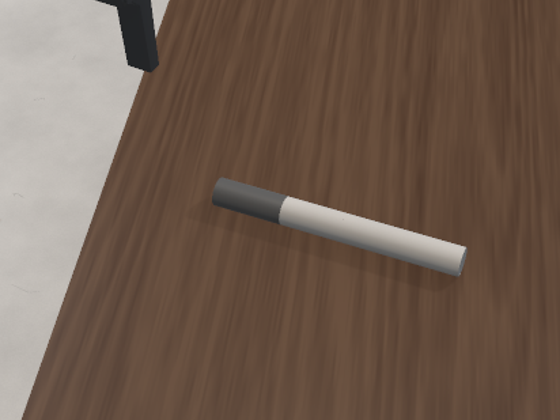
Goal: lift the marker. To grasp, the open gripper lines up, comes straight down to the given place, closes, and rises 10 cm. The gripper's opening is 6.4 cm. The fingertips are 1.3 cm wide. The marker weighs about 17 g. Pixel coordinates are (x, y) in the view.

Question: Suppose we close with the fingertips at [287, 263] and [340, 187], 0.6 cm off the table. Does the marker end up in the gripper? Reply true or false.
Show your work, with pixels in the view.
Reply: Way in: clear.
The fingers overlap it by 1.1 cm from their tips.
Width at the pads: 1.6 cm
Once gripped, the pads press on it head-on.
Weight: about 17 g
Center of mass: [335, 225], 1.1 cm horizontally from the middle of where it's gripped
The pads can hold that.
Answer: true
